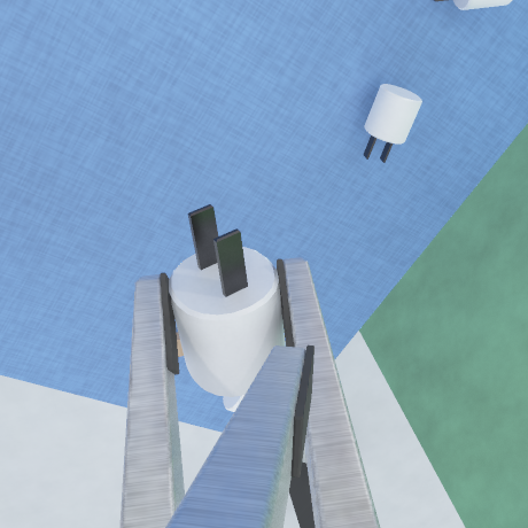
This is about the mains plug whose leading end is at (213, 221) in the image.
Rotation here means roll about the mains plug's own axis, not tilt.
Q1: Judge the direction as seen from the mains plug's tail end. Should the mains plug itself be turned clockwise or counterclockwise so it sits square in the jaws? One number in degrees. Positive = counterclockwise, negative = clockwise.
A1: 27
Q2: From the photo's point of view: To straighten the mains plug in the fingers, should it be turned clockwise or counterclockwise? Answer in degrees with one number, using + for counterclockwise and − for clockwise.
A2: -27
